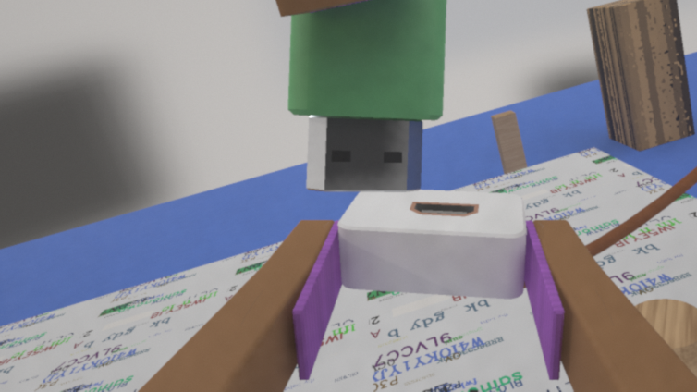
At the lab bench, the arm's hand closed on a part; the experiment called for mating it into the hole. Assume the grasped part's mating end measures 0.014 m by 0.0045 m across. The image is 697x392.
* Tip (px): [364, 189]
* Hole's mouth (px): [444, 209]
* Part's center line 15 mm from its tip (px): [368, 69]
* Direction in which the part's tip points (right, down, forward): [-0.03, 1.00, 0.00]
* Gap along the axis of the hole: 0.0287 m
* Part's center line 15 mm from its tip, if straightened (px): [359, 70]
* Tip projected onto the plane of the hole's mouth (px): [373, 381]
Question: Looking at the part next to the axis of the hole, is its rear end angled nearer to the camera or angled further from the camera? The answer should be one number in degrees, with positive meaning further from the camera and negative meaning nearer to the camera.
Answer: 16
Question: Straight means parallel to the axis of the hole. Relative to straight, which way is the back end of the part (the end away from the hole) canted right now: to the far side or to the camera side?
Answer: Far side
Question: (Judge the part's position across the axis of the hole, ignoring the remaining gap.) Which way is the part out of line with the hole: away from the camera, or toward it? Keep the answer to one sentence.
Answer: It is out of line toward the camera.
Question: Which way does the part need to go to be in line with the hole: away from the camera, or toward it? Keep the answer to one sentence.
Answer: It needs to go away from the camera.
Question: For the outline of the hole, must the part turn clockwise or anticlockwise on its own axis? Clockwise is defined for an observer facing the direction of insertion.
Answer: Clockwise
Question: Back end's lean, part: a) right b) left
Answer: a
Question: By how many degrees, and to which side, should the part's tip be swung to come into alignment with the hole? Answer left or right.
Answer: 3 degrees, right
